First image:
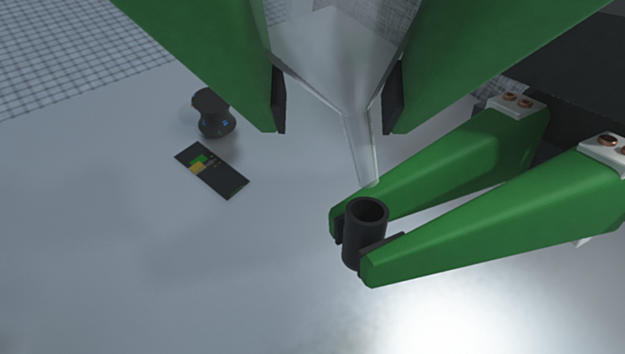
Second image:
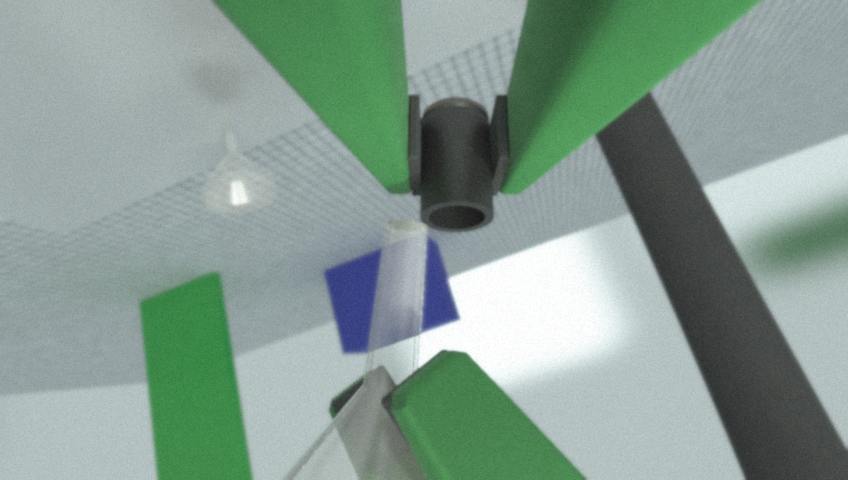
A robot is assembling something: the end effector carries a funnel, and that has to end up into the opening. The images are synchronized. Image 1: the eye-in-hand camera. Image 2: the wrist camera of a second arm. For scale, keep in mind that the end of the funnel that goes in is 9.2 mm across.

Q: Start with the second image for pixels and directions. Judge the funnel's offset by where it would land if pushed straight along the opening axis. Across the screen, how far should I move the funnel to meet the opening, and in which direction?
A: 9.4 mm to the right
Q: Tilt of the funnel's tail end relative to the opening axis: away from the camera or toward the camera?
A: Away
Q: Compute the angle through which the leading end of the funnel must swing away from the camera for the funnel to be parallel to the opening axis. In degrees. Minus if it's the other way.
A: 14
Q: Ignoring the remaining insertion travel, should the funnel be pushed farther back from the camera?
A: Yes.
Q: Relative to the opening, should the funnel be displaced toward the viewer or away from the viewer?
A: Away from the viewer
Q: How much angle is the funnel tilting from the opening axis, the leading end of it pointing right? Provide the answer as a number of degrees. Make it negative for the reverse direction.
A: 5
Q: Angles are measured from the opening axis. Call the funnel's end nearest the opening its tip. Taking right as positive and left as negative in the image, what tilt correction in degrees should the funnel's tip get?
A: -5°
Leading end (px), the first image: (367, 181)
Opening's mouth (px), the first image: (367, 210)
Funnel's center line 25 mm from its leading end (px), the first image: (356, 118)
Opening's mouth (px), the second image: (456, 218)
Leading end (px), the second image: (406, 223)
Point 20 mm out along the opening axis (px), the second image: (459, 320)
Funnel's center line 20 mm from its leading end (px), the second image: (395, 336)
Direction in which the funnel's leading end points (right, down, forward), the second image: [0.09, -0.99, 0.13]
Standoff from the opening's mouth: 3.7 mm
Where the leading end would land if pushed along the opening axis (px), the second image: (407, 205)
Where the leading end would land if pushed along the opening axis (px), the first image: (366, 189)
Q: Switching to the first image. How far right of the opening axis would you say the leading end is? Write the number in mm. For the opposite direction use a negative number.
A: -1.2
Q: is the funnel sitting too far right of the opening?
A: no
